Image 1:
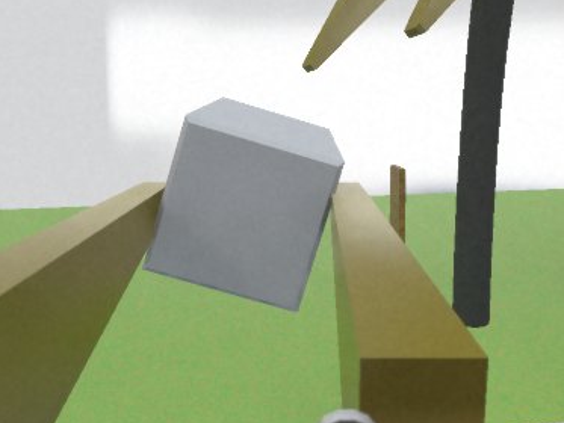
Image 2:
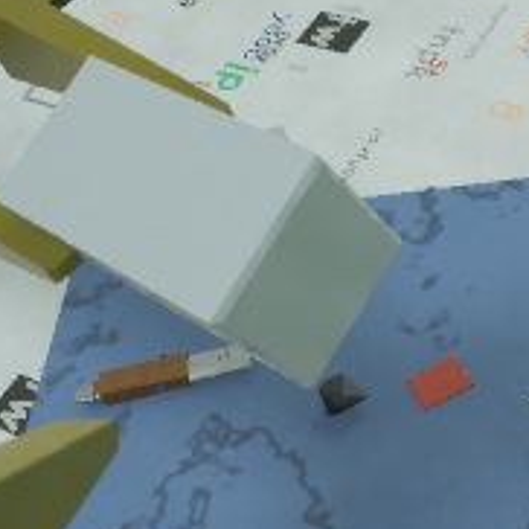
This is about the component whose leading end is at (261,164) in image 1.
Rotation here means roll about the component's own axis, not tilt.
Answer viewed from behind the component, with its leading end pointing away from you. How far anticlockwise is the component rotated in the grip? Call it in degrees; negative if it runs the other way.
-17.0
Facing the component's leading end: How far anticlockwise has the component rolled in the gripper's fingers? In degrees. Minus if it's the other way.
17.0
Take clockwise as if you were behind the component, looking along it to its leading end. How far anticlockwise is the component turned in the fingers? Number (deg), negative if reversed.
-17.0
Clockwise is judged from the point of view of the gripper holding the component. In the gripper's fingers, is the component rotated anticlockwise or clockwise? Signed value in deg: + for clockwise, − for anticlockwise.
17.0
